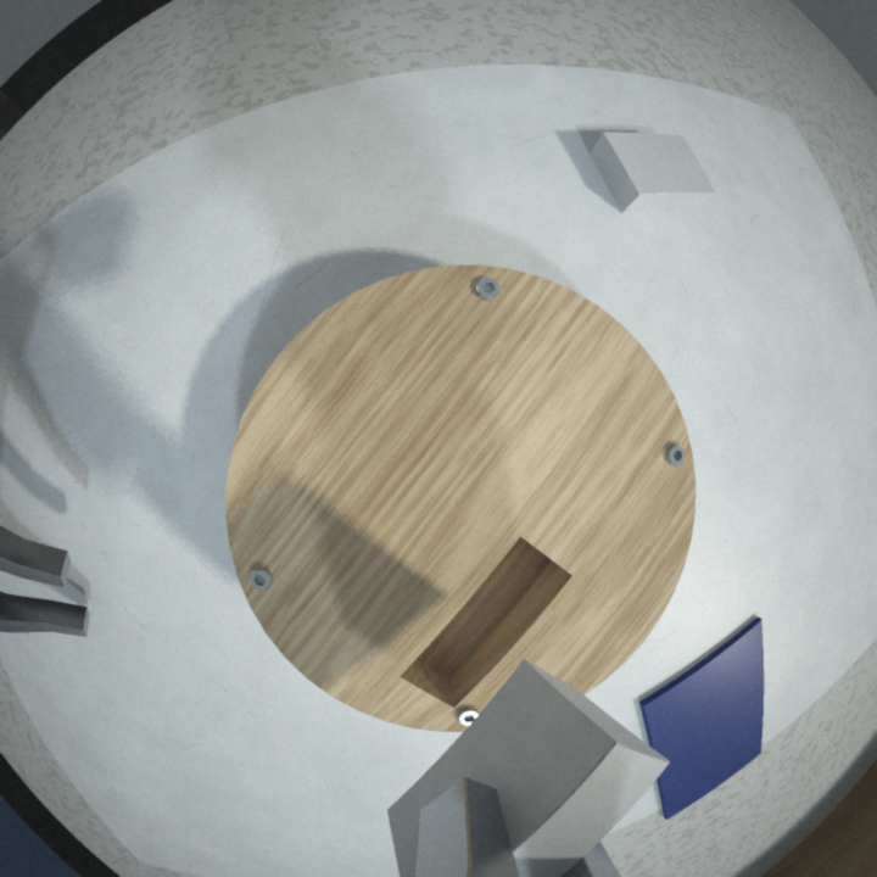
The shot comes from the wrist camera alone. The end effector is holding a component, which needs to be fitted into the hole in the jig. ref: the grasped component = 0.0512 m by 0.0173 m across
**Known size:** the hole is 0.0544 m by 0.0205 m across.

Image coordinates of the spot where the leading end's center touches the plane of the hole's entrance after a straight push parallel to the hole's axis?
(464, 684)
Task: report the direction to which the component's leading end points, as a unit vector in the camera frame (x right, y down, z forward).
[-0.21, 0.11, 0.97]
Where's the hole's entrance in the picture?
(486, 630)
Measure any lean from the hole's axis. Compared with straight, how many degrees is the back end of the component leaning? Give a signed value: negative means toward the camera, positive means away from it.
-3°
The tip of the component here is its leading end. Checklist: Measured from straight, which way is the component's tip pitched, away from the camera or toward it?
The tip is pitched 3° away from the camera.
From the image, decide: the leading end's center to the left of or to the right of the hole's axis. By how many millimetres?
left, 10.5 mm
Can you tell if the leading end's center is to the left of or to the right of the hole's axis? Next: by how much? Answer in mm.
left, 10.5 mm
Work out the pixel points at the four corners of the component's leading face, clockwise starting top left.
(523, 658), (573, 686), (443, 828), (386, 808)
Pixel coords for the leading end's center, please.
(481, 755)
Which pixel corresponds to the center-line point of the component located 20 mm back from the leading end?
(511, 808)
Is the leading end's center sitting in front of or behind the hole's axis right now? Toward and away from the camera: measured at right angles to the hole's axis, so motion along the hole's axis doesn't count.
behind
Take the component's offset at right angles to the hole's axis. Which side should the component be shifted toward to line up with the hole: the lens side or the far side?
the lens side
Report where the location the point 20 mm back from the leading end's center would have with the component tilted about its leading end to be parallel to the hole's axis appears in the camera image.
(496, 817)
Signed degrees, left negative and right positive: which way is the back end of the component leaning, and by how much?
+10°
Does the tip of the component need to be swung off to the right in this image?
Yes.
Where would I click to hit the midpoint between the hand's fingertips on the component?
(509, 818)
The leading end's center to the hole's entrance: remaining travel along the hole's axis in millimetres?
31.9 mm
